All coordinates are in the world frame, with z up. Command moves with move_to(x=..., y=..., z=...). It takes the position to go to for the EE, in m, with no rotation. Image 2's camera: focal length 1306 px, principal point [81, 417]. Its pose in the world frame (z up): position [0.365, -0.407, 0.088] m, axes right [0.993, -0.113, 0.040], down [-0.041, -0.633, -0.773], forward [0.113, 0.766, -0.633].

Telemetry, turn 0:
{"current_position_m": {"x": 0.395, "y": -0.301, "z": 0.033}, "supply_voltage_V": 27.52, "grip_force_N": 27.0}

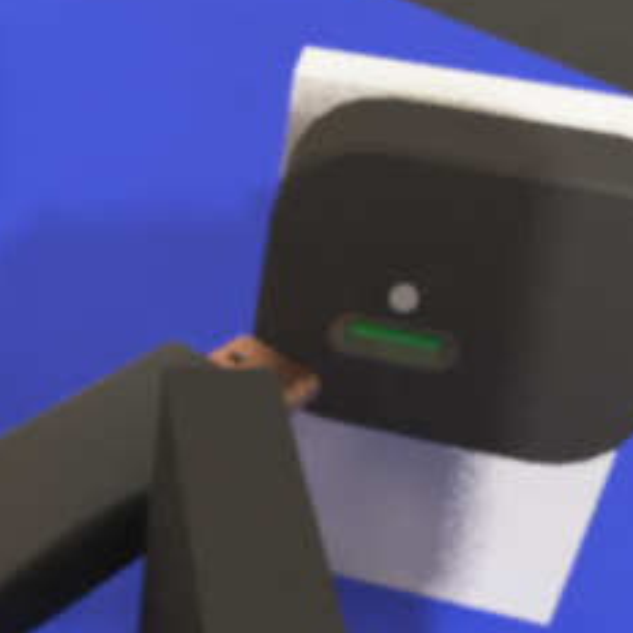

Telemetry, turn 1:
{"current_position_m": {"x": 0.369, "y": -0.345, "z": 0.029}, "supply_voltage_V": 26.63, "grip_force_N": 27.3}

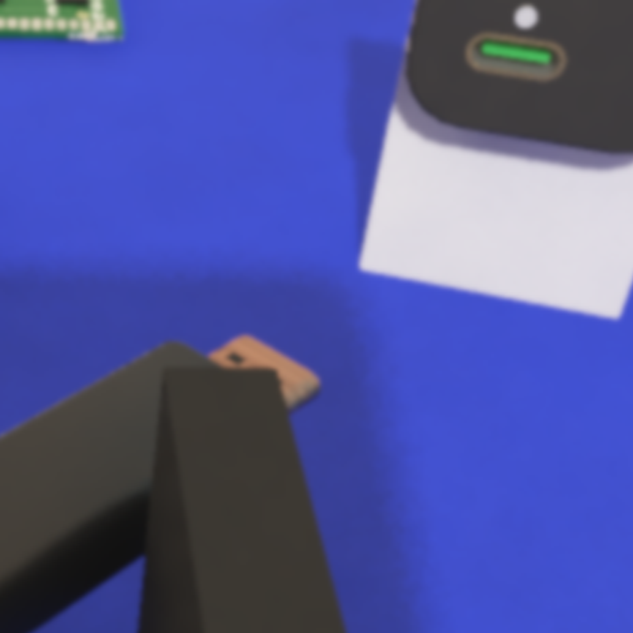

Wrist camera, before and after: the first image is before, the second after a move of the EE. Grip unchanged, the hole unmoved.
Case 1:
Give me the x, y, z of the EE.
{"x": 0.369, "y": -0.345, "z": 0.029}
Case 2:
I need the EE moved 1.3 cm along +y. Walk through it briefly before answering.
Now at {"x": 0.369, "y": -0.345, "z": 0.029}
Move by {"x": 0.000, "y": 0.013, "z": 0.000}
x: 0.369 + 0.000 = 0.369
y: -0.345 + 0.013 = -0.332
z: 0.029 + 0.000 = 0.029
Final answer: move_to(x=0.369, y=-0.332, z=0.029)
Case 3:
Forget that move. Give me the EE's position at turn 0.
{"x": 0.395, "y": -0.301, "z": 0.033}
